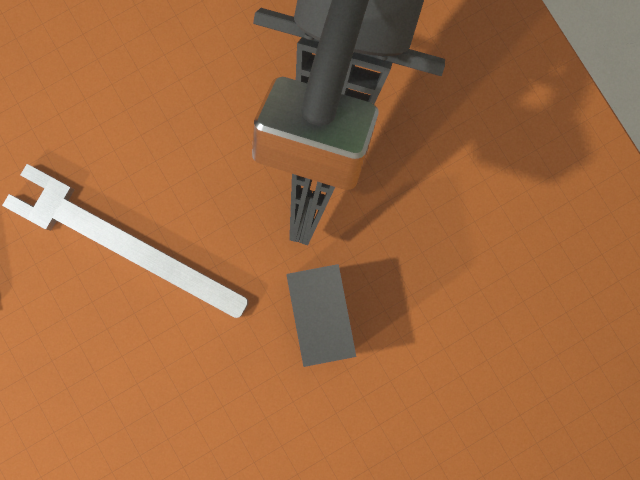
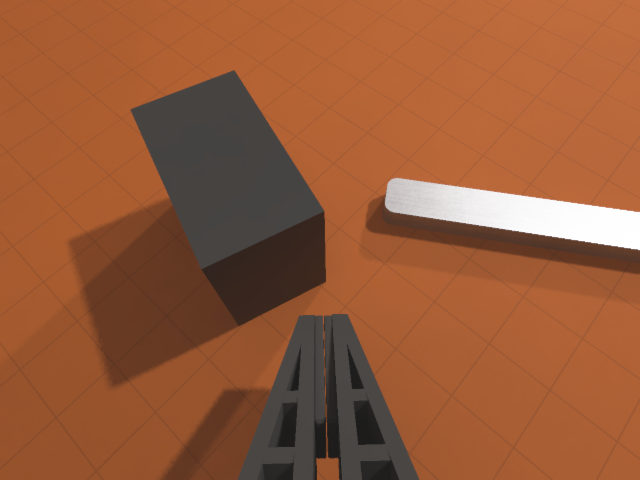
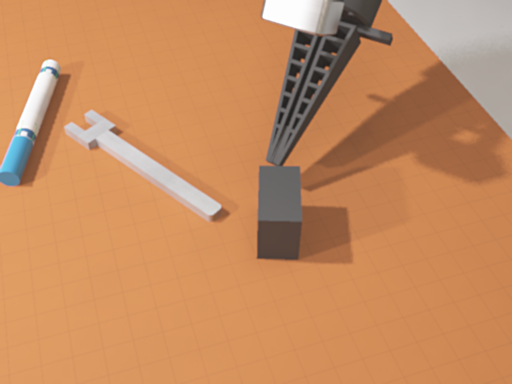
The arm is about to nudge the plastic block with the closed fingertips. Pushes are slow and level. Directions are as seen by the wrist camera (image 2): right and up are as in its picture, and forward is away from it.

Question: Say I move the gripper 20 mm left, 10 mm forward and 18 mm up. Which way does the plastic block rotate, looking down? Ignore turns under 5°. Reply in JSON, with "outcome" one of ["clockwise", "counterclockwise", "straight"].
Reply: {"outcome": "clockwise"}

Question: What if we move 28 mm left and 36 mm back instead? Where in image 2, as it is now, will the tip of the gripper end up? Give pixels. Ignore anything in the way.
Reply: (131, 384)
